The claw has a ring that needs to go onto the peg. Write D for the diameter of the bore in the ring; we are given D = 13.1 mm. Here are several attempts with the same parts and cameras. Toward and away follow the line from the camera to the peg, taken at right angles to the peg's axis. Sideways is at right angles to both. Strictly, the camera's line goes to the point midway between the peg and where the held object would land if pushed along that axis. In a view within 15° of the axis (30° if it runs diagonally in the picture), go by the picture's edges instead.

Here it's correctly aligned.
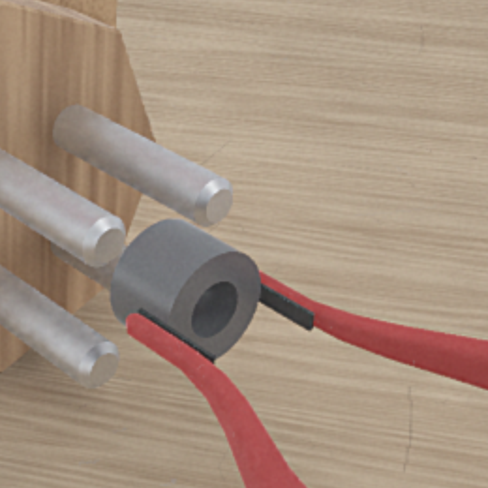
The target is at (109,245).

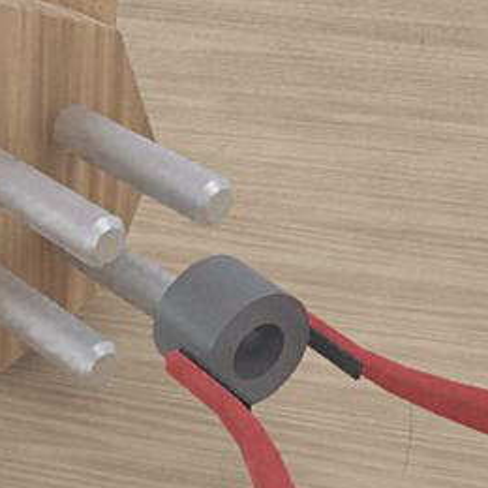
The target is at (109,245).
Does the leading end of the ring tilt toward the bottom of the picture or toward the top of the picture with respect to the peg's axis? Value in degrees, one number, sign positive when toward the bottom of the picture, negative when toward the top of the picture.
-4.0

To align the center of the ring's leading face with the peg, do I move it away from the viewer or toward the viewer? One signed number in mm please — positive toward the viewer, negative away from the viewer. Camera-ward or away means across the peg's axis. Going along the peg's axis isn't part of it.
3.2
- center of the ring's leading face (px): (203,310)
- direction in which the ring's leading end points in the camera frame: [-0.48, -0.44, 0.76]

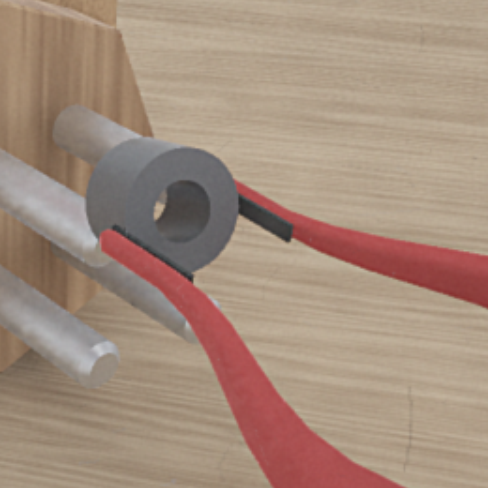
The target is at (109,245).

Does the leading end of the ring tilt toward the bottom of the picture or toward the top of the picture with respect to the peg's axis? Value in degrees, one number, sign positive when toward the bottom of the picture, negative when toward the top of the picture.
5.0

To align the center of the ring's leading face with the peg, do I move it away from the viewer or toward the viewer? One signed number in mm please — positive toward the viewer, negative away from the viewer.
-9.4
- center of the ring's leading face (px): (139,197)
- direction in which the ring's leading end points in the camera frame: [-0.36, -0.20, 0.91]

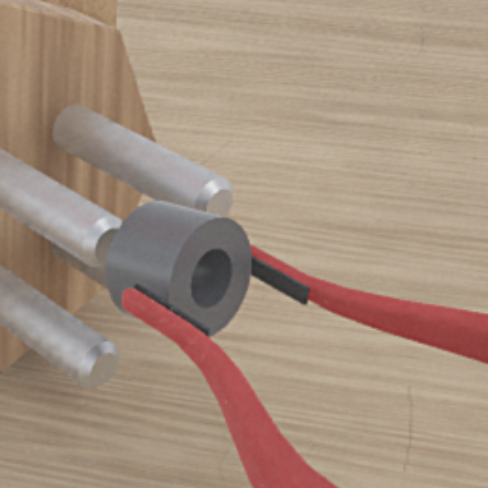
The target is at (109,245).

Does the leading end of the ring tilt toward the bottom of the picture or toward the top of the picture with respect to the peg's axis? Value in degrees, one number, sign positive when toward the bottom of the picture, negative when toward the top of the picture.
10.8

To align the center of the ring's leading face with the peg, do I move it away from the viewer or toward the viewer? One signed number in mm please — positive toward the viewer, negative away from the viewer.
1.3
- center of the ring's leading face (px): (147,259)
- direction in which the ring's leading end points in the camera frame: [-0.63, -0.23, 0.74]

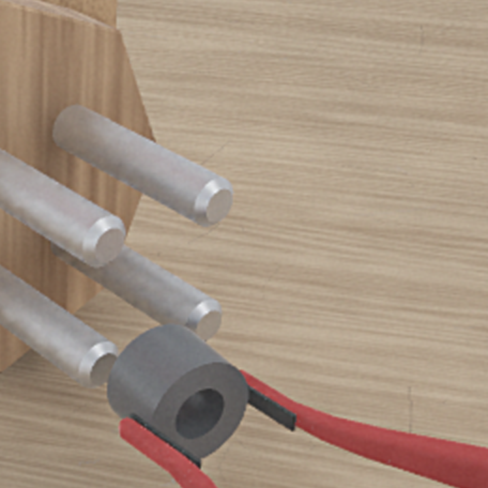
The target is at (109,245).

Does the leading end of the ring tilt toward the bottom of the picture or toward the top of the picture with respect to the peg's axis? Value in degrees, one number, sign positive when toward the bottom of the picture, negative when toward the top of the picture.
-5.1

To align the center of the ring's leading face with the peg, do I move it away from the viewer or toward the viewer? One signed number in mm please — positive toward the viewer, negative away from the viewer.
25.8
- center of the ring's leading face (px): (154,373)
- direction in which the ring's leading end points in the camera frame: [-0.44, -0.43, 0.79]

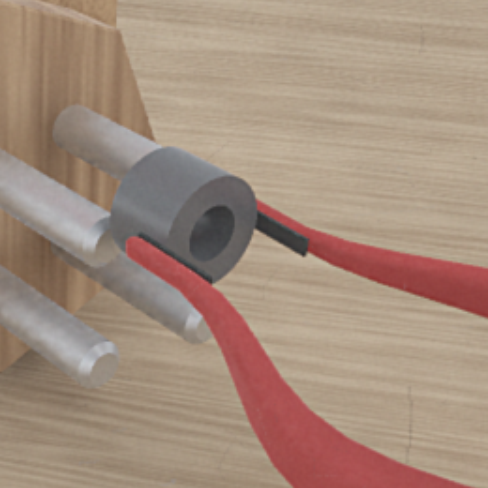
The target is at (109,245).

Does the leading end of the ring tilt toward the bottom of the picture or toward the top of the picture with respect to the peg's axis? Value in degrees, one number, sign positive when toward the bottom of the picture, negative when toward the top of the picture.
0.0

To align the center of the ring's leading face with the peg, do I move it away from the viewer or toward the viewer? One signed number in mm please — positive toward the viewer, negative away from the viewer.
0.6
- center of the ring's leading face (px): (155,201)
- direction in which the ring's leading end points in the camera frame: [-0.56, -0.40, 0.72]

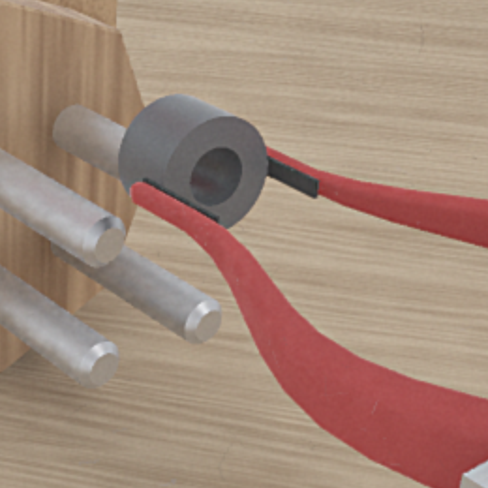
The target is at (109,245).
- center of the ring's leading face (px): (168,151)
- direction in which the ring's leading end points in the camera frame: [-0.42, -0.36, 0.83]

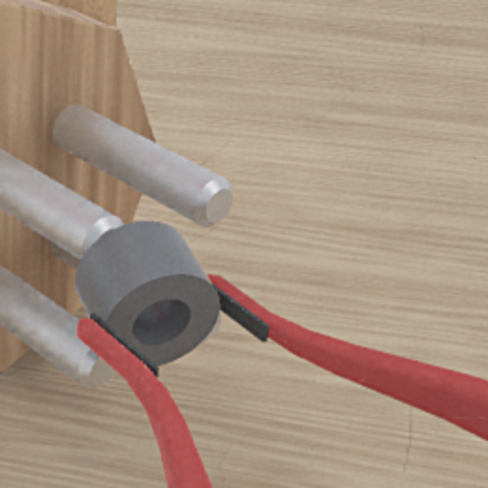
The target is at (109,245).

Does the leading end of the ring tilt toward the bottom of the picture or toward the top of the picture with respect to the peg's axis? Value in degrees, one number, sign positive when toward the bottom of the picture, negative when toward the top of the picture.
-20.5

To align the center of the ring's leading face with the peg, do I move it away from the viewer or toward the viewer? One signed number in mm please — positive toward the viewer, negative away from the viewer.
-0.7
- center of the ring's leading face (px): (130,267)
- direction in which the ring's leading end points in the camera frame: [-0.26, -0.63, 0.73]
